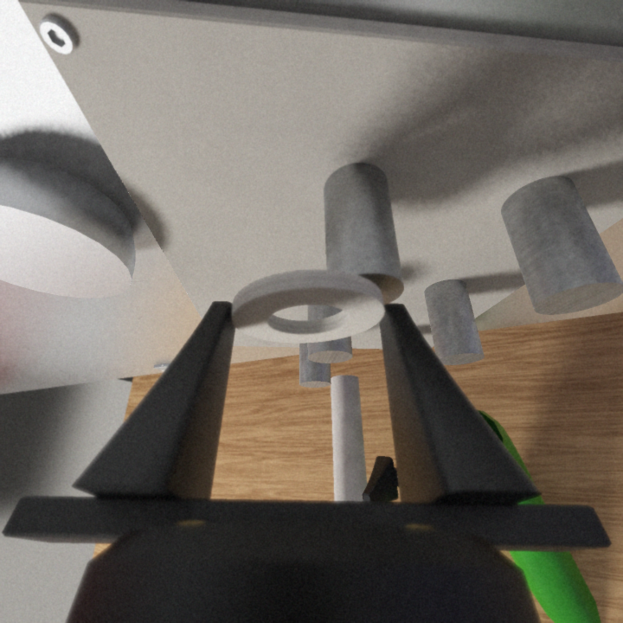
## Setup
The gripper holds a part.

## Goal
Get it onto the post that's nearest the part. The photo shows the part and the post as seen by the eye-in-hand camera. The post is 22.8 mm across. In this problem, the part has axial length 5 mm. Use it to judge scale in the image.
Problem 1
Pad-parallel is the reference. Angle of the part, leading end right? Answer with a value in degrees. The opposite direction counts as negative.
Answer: -4
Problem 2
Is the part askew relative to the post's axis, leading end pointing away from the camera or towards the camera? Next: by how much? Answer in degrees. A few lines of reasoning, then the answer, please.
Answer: If it were straight, the part would be seen about 64° from end-on
It's seen about 67° from end-on
Its rear end leans 67 - 64 = 3° away from the camera, so its leading end points towards the camera
=> 3° towards
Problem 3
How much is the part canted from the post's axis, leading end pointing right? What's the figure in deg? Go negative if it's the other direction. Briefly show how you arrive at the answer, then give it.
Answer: Leading end at [307, 306]
10 mm back along its center line: [309, 337]
If it were straight, that would be at [307, 337]
The difference has a component of 1.4 px right
At about 3.43 px/mm, that's 1.4 / 3.43 = 0.4 mm
Its rear end leans asin(0.4 / 10) = 2° that way, so its leading end points left
=> -2
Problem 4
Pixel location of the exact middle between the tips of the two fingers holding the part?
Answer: [308, 312]
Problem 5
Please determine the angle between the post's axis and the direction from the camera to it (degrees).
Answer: 62
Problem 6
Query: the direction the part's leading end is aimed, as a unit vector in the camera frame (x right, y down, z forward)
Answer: [-0.05, -0.93, 0.37]
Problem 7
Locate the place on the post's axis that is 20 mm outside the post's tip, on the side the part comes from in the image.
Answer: [371, 357]
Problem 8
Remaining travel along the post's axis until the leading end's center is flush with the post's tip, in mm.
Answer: 3.5 mm
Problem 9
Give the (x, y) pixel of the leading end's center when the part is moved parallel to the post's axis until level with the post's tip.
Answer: [307, 295]
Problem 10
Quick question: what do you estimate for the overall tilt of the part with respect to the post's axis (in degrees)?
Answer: 3
